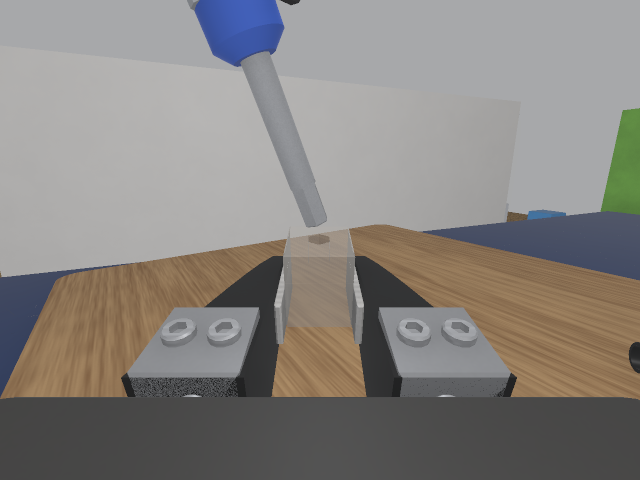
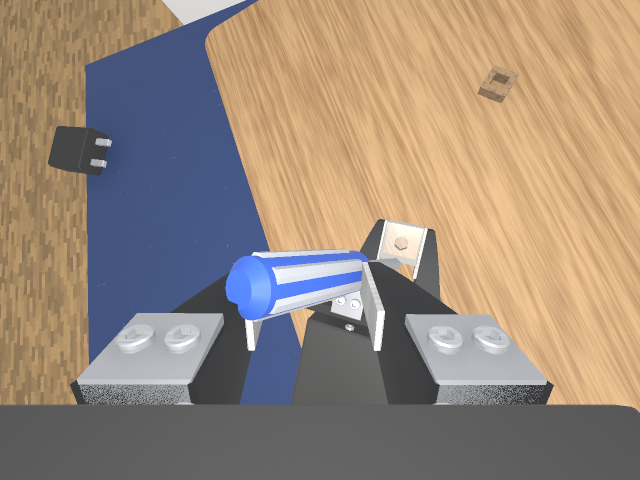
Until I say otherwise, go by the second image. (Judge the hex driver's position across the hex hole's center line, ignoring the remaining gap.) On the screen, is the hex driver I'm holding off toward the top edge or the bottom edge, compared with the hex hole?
bottom

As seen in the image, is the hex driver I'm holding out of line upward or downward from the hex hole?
downward

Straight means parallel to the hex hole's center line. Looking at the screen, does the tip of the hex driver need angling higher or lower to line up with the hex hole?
Higher

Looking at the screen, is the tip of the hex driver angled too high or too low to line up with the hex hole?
Too low

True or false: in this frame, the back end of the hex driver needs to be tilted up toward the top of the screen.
False

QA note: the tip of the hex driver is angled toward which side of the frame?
Right

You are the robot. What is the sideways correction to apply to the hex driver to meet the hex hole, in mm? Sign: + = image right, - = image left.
+2.2 mm

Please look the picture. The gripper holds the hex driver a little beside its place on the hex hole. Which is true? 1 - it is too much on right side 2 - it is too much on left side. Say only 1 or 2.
2

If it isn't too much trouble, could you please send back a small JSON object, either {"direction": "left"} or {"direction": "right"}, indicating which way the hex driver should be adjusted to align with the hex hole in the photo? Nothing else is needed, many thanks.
{"direction": "right"}
